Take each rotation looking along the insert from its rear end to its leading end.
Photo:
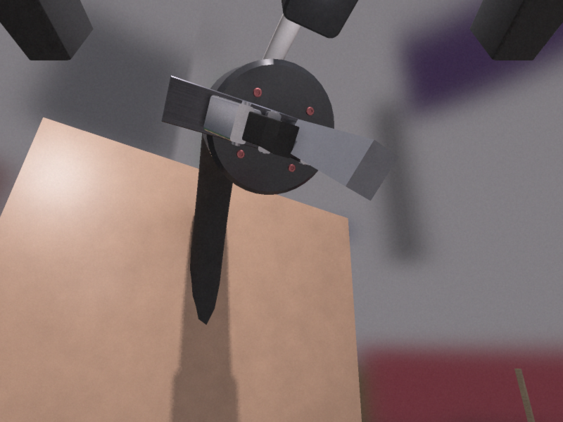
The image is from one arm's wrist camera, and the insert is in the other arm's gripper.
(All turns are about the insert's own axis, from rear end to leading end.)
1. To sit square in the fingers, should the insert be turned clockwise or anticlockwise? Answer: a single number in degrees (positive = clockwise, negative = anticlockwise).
12.9
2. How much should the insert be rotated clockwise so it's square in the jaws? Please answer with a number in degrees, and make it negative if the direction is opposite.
12.9
